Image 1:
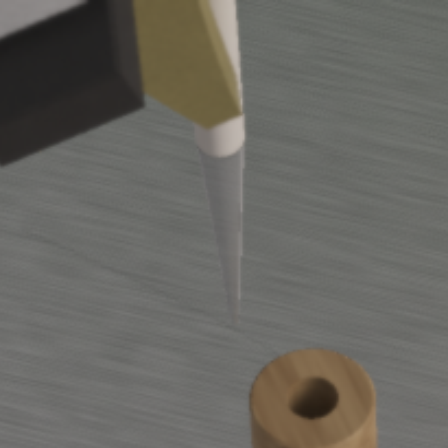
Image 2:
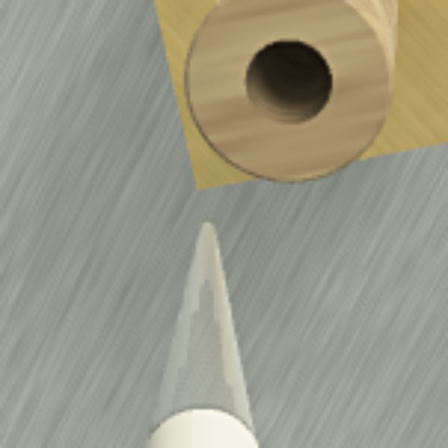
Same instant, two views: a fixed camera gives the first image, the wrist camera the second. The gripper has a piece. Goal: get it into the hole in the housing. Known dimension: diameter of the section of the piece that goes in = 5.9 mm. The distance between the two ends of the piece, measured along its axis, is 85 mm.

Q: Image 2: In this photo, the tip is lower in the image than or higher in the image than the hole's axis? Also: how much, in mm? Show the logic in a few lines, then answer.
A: Tip at [207, 229], hole at [288, 82]
Gap along the axis ≈ 12.6 mm
Pushed straight in, it lands at [224, 191]
Its miss has a component of 108.4 px down in the image
Scale that way ≈ 11.59 px/mm
Offset = 108.4 / 11.59 = 9.4 mm
=> Lower, 9.4 mm
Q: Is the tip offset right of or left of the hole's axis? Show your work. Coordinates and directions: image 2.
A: Tip at [207, 229], hole at [288, 82]
Gap along the axis ≈ 12.6 mm
Pushed straight in, it lands at [224, 191]
Its miss has a component of 66.7 px left
Scale that way ≈ 11.89 px/mm
Offset = 66.7 / 11.89 = 5.6 mm
=> Left
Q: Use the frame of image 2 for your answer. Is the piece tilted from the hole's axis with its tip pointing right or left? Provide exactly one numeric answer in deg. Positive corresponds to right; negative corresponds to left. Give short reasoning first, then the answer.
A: Tip at [207, 229]
30 mm back along its center line: [203, 367]
If it were straight, that would be at [147, 360]
The difference has a component of 55.1 px right
At about 16.76 px/mm, that's 55.1 / 16.76 = 3.3 mm
Its tail end leans asin(3.3 / 30) = 6° that way, so its tip points left
=> -6
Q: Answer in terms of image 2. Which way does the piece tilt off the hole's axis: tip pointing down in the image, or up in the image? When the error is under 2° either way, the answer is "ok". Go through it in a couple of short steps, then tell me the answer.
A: Tip at [207, 229]
30 mm back along its center line: [203, 367]
If it were straight, that would be at [147, 360]
The difference has a component of 8.3 px down in the image
At about 15.87 px/mm, that's 8.3 / 15.87 = 0.5 mm
Its tail end leans asin(0.5 / 30) = 1° that way, so its tip points up in the image
=> ok
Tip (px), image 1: [234, 321]
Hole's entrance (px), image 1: [312, 397]
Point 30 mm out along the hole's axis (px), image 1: [306, 262]
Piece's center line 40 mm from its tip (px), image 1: [221, 155]
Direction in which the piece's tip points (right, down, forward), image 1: [-0.01, 0.44, 0.90]
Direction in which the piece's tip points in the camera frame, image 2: [-0.15, -0.21, 0.97]
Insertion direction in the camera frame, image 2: [-0.04, -0.19, 0.98]
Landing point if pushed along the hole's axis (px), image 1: [238, 376]
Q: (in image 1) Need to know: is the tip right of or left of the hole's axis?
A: Left
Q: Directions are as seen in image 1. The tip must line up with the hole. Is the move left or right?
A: Right
